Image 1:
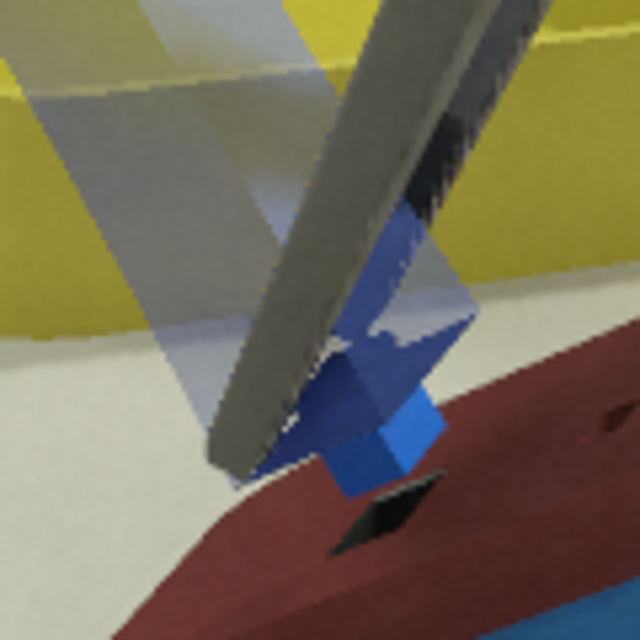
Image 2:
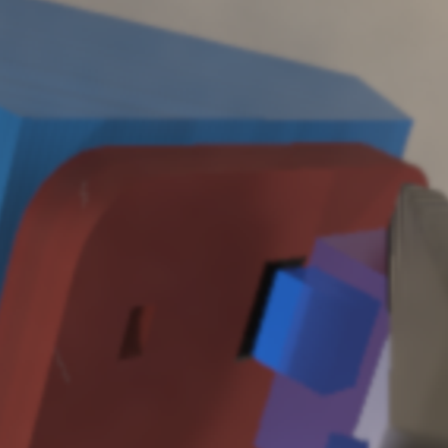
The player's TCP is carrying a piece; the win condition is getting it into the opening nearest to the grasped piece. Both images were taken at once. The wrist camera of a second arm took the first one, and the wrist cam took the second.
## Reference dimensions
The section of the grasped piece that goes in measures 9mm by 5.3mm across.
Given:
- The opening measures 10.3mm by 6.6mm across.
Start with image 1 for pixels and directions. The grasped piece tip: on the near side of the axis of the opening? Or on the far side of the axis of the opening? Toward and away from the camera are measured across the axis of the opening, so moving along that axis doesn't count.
Near side
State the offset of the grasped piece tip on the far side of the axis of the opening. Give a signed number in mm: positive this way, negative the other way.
-4
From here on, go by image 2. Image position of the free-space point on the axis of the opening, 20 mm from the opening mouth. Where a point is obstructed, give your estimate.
(436, 396)
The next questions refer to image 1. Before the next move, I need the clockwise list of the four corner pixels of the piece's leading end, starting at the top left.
(389, 451), (444, 427), (405, 475), (349, 499)
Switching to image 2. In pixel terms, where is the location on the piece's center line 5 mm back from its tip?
(322, 332)
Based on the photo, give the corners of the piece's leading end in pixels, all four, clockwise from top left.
(278, 271), (309, 266), (284, 347), (253, 354)
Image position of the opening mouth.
(271, 308)
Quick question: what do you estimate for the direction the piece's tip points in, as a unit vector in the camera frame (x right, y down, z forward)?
[-0.79, -0.43, 0.43]
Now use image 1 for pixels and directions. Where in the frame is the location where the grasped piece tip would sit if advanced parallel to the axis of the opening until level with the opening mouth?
(423, 506)
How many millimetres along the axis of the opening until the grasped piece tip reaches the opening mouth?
4 mm
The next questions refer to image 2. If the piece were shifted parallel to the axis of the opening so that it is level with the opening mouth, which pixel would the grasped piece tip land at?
(251, 294)
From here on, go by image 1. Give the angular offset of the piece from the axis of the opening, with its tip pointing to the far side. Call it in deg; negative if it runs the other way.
0
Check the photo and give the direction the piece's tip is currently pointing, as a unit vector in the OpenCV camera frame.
[0.51, 0.85, 0.14]
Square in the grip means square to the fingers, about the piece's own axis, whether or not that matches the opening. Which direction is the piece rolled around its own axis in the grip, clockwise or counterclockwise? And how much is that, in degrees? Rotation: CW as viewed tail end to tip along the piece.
4° clockwise
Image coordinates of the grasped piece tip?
(397, 463)
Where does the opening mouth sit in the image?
(387, 513)
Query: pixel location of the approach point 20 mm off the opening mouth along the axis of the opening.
(252, 287)
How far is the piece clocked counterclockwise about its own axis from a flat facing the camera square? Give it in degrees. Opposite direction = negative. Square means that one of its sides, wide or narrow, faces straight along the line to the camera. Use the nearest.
-30
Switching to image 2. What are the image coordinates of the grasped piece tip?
(281, 310)
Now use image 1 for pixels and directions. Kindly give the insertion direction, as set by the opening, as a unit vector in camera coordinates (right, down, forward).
[0.51, 0.85, 0.14]
